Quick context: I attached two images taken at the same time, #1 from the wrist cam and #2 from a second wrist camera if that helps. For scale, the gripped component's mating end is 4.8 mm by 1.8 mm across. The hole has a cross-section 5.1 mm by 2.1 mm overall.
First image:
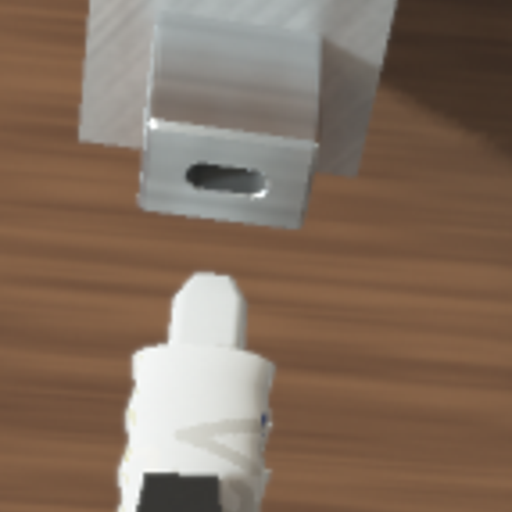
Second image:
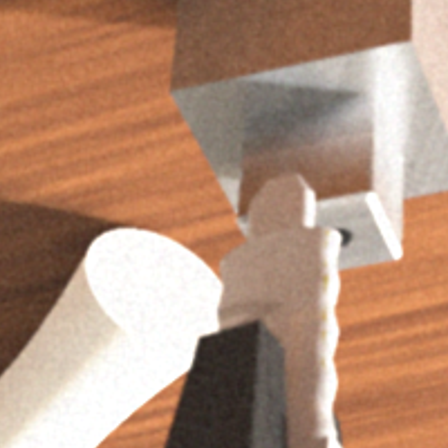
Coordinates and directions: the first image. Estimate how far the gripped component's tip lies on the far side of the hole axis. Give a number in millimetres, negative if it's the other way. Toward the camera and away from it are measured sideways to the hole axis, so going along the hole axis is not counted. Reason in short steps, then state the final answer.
The first image: leading end at (213, 279), hole at (227, 180)
The second image: leading end at (282, 181), hole at (319, 242)
Let g be the gap along the axis, d the offset away from the first image's camera, and s the offset to the right in the first image
s ≈ -0.6 mm
In the first image it looks 6.4 mm out along the axis: 0.69 g + 0.72 d = 6.4
In the second image it looks -4.1 mm out along the axis: 0.75 g - 0.6 d + 0.28 s = -4.1
Solving: g = 1.1 mm, d = 7.9 mm
So: 7.9

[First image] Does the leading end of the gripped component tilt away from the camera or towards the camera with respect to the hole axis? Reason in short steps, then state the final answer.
If it were straight, the gripped component would be seen about 46° from end-on
It's seen about 49° from end-on
Its tail end leans 49 - 46 = 3° away from the camera, so its leading end points towards the camera
So: towards
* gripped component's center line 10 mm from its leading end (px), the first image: (200, 402)
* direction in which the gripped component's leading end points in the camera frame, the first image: [0.02, -0.85, 0.52]
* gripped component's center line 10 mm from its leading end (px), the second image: (277, 283)
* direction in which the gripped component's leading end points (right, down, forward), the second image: [-0.04, -0.79, 0.62]
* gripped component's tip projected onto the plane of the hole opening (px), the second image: (283, 171)
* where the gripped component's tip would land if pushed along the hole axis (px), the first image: (213, 268)

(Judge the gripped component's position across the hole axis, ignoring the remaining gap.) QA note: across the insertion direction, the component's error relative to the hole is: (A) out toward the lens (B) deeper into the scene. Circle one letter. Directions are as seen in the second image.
A

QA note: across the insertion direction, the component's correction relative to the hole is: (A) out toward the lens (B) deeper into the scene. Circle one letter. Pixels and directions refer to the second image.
B
